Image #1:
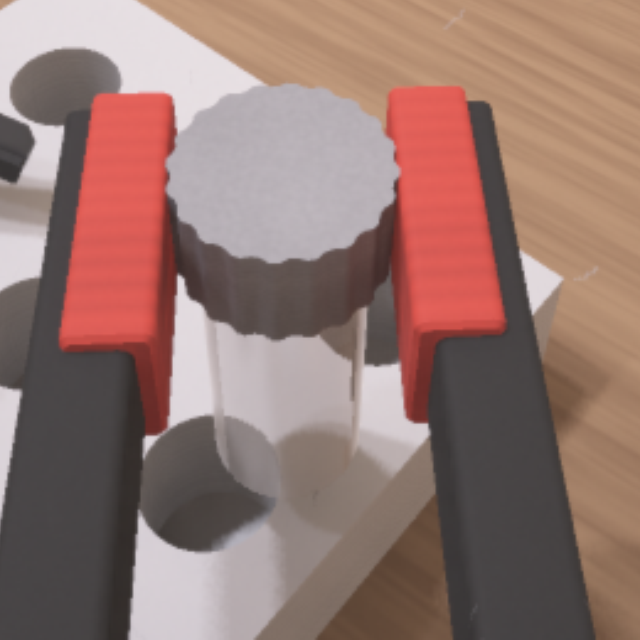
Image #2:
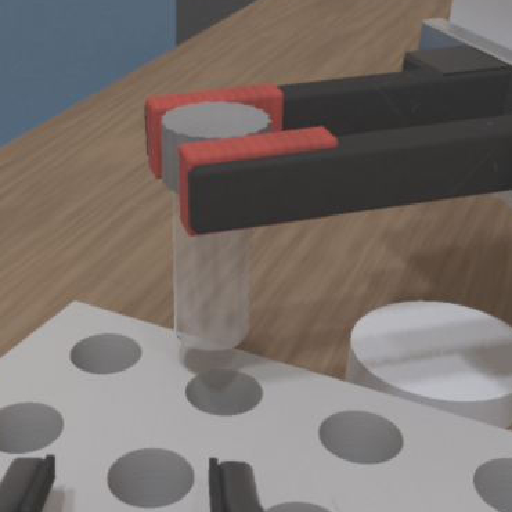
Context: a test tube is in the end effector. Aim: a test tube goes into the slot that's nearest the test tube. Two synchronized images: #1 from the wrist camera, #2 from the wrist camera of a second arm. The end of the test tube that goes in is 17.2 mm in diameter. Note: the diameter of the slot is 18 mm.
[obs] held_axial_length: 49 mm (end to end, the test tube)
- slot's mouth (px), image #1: (209, 480)
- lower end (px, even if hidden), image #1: (288, 433)
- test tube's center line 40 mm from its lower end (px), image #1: (284, 229)
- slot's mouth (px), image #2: (223, 391)
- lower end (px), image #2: (211, 332)
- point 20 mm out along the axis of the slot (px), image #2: (226, 318)
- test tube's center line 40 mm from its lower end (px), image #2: (214, 166)
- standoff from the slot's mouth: 10.1 mm
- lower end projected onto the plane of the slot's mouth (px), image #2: (210, 368)
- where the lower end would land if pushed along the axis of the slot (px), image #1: (288, 473)
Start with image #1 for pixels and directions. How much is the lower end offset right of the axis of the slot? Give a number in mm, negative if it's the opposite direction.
+10.0
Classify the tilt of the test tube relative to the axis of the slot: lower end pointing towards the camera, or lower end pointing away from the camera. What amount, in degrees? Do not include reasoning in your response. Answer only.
0°
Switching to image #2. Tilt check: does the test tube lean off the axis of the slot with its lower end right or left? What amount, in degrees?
0°
